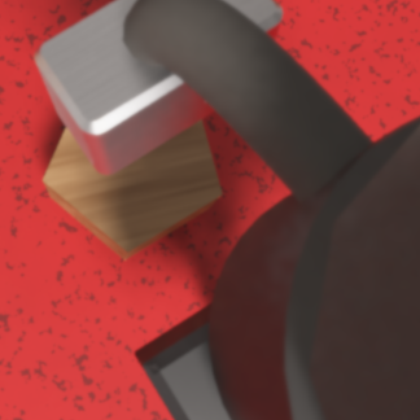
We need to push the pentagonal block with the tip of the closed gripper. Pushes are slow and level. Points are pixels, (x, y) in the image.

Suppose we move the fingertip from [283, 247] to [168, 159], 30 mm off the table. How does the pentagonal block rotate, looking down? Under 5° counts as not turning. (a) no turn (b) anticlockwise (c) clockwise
b
